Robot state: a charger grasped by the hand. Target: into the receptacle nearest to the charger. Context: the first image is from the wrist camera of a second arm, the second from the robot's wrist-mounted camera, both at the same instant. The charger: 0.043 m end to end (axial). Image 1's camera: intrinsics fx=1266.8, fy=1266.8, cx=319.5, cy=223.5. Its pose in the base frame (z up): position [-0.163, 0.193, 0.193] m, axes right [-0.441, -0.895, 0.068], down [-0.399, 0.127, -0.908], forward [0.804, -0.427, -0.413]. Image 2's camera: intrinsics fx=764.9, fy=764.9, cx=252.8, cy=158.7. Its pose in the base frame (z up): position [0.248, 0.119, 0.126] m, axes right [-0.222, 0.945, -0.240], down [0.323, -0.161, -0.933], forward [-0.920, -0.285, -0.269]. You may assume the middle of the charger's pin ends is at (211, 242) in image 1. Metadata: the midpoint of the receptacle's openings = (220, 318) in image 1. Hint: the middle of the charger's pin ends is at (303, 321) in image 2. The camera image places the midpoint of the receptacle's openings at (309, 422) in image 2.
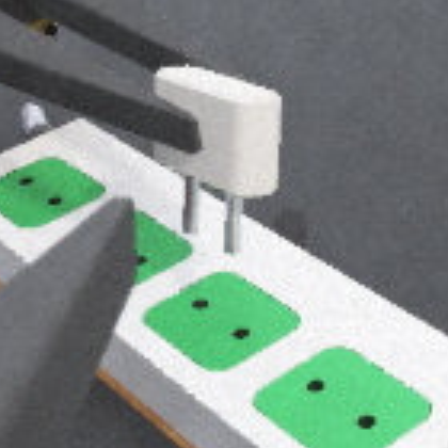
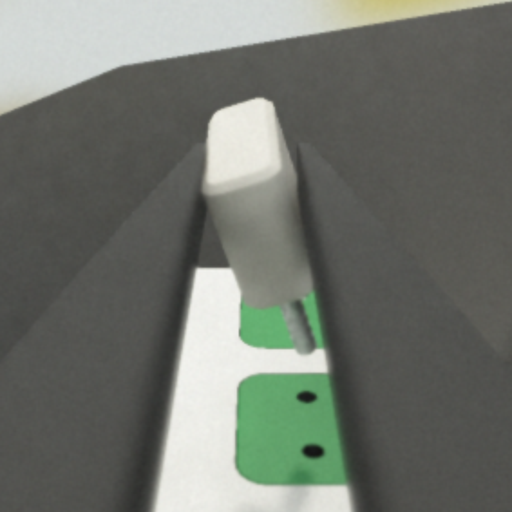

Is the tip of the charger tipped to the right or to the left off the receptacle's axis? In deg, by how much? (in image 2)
Right, 17 deg
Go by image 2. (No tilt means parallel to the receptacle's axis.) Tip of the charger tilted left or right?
Right
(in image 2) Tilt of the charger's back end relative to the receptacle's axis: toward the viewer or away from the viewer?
Toward
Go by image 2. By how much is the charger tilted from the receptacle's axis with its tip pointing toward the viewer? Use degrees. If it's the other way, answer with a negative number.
-8
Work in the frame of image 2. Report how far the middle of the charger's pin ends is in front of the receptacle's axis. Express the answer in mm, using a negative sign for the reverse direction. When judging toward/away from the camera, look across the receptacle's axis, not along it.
0
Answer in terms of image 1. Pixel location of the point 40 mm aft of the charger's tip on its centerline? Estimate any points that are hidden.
(215, 91)
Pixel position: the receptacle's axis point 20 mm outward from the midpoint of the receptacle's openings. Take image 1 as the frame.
(208, 257)
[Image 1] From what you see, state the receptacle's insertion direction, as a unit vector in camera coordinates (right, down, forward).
[0.12, 0.83, 0.55]
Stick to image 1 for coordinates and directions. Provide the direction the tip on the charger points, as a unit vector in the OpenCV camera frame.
[-0.05, 0.95, 0.30]
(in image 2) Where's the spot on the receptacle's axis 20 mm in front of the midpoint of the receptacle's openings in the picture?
(311, 338)
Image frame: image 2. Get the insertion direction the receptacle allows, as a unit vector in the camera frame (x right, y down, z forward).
[0.00, 0.96, 0.28]
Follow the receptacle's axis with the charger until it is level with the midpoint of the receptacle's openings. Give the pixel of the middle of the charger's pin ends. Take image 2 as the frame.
(301, 422)
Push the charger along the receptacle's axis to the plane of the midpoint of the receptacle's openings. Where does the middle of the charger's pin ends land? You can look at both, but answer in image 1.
(225, 315)
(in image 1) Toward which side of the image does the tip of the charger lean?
Left
